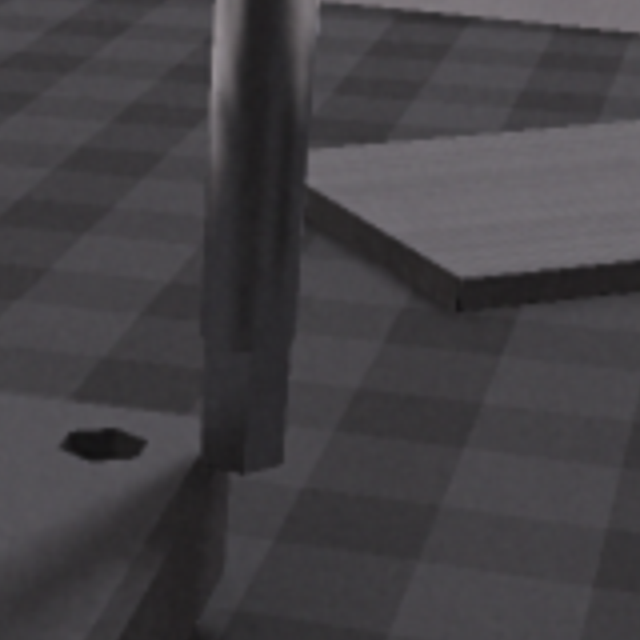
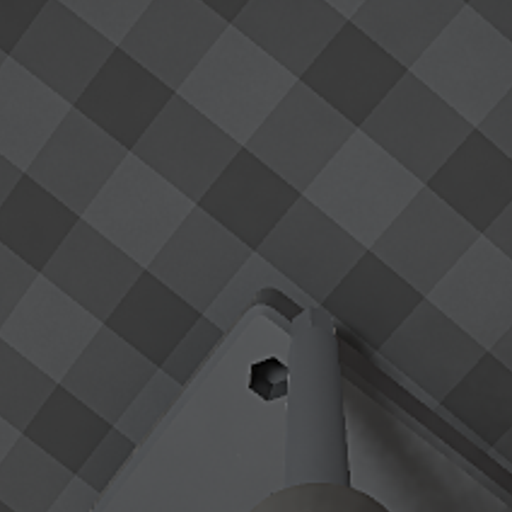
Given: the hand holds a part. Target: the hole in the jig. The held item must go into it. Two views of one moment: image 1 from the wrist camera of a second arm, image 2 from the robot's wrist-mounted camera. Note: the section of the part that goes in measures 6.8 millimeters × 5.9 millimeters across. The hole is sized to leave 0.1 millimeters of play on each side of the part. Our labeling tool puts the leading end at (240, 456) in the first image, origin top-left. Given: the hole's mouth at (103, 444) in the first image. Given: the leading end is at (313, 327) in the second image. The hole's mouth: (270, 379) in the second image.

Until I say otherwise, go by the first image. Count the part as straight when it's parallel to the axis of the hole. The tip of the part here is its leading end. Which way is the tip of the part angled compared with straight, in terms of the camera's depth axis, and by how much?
Away from the camera, 5°
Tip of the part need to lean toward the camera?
Yes
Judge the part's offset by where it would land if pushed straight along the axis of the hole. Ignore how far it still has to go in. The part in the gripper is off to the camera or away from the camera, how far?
To the camera, 2 mm.
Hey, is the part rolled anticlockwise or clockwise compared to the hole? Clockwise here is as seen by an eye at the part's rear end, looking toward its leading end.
Anticlockwise
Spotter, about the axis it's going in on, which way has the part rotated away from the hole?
Counterclockwise
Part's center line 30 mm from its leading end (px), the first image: (263, 58)
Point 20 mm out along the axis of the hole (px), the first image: (112, 185)
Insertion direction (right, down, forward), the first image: [0.01, 0.90, 0.43]
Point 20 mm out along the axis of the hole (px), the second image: (255, 427)
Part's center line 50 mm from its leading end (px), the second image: (316, 479)
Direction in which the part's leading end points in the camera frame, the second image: [-0.03, -0.41, 0.91]
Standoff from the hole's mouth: 0 mm
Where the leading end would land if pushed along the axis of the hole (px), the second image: (313, 326)
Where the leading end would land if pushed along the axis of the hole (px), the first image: (240, 461)
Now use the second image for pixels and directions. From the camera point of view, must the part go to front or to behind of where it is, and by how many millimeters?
To behind, 10 mm
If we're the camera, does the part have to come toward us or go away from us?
away from us
